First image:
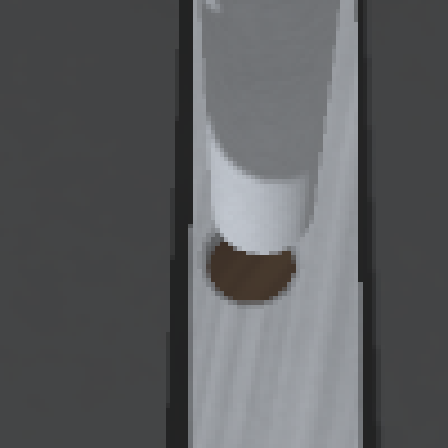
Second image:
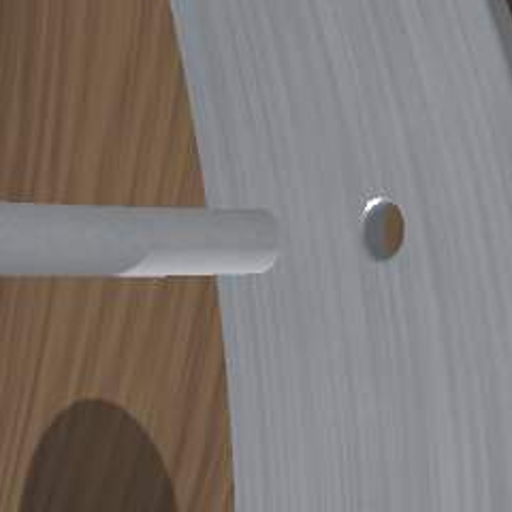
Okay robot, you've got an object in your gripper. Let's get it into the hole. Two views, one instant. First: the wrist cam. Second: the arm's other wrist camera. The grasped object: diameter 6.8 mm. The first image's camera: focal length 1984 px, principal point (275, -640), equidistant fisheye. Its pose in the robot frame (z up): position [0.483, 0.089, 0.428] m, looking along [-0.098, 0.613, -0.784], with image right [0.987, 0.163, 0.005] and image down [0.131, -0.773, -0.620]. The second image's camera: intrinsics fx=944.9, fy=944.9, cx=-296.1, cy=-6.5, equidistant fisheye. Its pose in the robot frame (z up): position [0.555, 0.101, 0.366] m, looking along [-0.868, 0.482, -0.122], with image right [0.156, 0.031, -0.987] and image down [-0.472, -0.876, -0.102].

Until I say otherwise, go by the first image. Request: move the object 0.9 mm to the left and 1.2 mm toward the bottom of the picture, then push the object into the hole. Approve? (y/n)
No. That move goes the wrong way. Shift the object 0.9 mm to the left and 1.2 mm toward the top of the picture. Then guide it straight in.
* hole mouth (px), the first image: (250, 258)
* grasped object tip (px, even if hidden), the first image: (262, 208)
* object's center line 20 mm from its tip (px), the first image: (265, 124)
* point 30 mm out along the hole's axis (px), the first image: (247, 160)
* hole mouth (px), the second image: (381, 230)
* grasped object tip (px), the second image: (263, 241)
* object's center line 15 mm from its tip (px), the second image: (154, 241)
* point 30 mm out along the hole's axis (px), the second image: (196, 236)
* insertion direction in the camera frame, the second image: [0.99, 0.10, 0.12]
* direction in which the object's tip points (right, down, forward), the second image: [0.99, 0.12, 0.12]
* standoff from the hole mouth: 21.5 mm
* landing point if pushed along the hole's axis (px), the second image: (388, 235)
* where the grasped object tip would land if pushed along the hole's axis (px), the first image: (263, 273)

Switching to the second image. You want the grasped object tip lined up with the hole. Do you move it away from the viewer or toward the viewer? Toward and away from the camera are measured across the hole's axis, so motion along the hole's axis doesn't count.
away

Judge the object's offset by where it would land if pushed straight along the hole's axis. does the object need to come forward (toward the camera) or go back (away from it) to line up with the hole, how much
back, 1.3 mm

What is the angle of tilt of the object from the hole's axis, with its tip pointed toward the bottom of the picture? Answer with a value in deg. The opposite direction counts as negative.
1
